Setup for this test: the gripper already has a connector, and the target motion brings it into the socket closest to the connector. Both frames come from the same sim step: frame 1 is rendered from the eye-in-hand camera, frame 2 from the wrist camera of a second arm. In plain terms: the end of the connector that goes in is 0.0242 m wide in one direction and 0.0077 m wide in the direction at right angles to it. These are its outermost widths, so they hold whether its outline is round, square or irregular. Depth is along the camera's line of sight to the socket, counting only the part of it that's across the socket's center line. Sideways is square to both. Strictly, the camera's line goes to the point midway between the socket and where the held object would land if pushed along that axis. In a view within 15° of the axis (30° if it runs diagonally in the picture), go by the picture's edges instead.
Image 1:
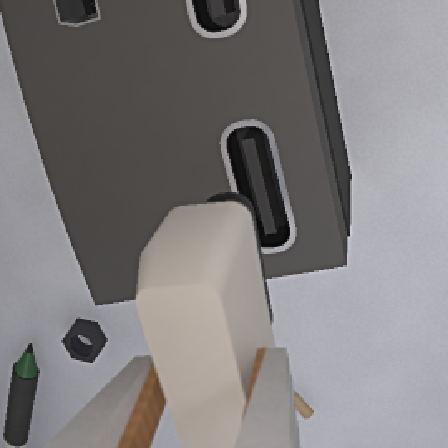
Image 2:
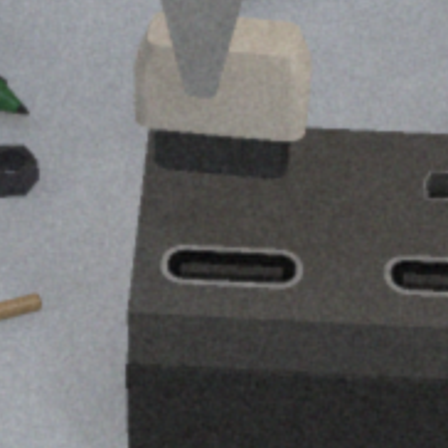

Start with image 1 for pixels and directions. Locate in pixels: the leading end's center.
(239, 266)

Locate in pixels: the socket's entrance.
(258, 189)

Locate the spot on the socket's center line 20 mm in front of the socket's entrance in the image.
(241, 233)

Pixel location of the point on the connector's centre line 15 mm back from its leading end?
(219, 320)

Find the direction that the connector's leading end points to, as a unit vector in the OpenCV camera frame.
[-0.03, -0.42, 0.91]

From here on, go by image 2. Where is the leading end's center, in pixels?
(221, 161)

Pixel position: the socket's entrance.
(231, 266)

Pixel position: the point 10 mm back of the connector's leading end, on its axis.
(221, 117)

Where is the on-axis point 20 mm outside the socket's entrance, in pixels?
(235, 188)

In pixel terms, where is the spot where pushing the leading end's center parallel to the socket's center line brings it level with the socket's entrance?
(217, 266)

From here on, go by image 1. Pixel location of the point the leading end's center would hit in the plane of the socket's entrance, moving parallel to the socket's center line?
(262, 202)

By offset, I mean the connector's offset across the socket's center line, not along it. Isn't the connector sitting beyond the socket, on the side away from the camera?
Yes

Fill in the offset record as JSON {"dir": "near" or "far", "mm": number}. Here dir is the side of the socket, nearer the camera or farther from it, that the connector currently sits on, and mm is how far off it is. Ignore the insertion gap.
{"dir": "far", "mm": 2.3}

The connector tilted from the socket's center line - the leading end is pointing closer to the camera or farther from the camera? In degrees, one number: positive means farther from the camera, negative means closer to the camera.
-1

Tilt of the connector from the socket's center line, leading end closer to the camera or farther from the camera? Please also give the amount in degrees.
1 degree closer

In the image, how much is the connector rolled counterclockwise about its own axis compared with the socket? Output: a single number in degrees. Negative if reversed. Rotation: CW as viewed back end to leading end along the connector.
-5

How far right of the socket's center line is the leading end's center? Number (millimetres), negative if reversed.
1.6

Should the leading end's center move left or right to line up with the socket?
Left
